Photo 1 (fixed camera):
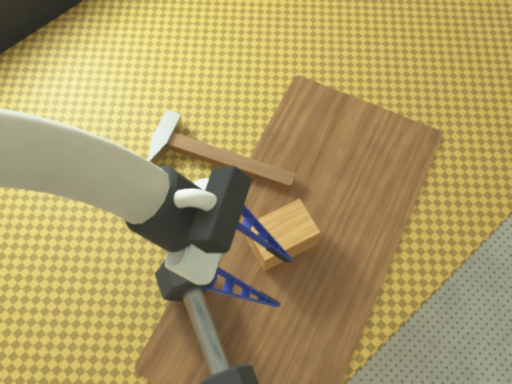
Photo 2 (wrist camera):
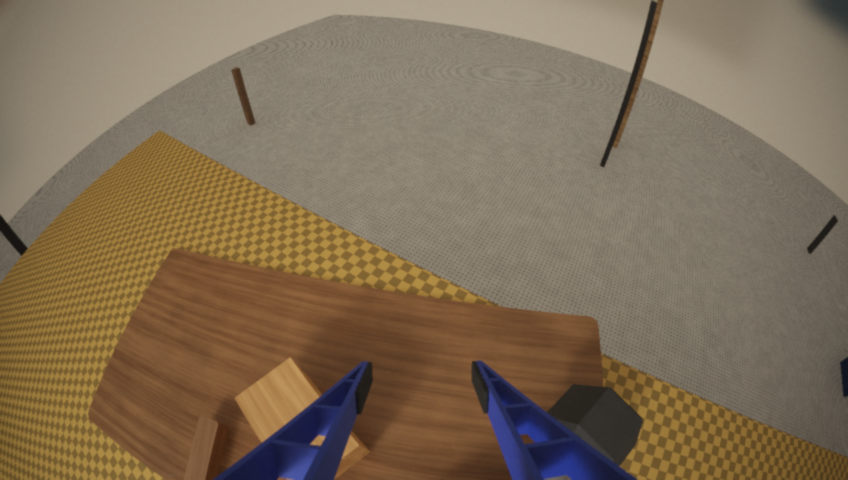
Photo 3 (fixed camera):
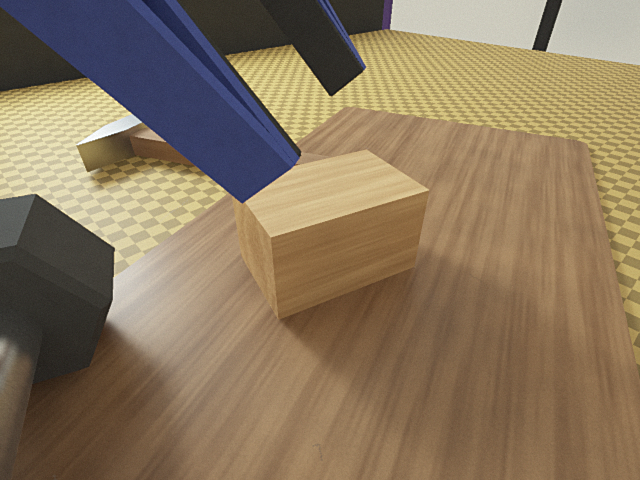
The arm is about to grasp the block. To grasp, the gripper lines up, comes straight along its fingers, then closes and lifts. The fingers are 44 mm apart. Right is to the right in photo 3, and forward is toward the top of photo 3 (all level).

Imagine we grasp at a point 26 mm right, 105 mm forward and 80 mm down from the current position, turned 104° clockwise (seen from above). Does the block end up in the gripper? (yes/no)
no
